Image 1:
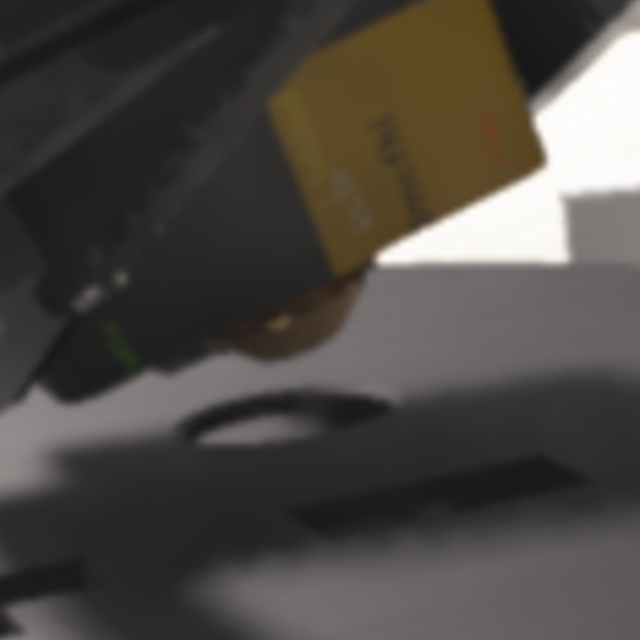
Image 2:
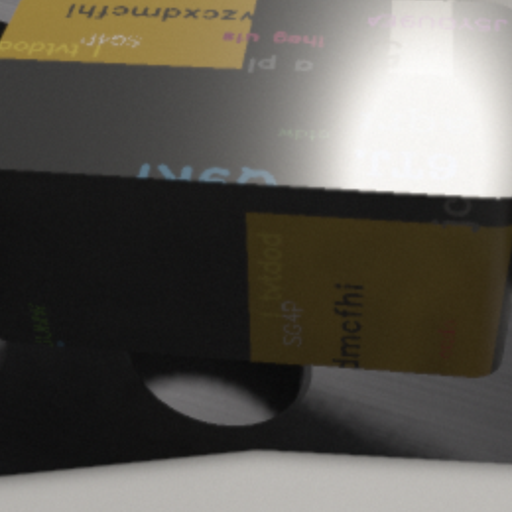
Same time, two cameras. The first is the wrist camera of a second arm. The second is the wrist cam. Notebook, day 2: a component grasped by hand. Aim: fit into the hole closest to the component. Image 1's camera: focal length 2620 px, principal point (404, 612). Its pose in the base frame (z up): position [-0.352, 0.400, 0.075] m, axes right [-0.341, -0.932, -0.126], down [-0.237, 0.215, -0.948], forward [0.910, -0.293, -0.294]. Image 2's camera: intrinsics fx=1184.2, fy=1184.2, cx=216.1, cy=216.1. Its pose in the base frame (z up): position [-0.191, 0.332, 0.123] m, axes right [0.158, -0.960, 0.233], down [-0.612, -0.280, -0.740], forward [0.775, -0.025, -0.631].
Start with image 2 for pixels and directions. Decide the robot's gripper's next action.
Tilt the component's top 15 degrees right and 5 degrees away from the camera, pivoting on its bottom. Move the component 3 mm left and 1 mm towards the camera. Then push it straight in.
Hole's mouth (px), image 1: (287, 412)
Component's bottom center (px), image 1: (299, 339)
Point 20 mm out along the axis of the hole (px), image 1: (261, 231)
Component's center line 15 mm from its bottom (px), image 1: (248, 215)
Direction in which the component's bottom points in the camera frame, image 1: [0.35, 0.84, 0.41]
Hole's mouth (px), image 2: (218, 348)
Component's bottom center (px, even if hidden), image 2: (255, 310)
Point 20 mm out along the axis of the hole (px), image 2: (258, 236)
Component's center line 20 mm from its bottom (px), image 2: (251, 188)
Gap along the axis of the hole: 7 mm
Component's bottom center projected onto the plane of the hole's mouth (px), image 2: (240, 349)
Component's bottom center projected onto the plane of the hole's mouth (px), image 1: (309, 406)
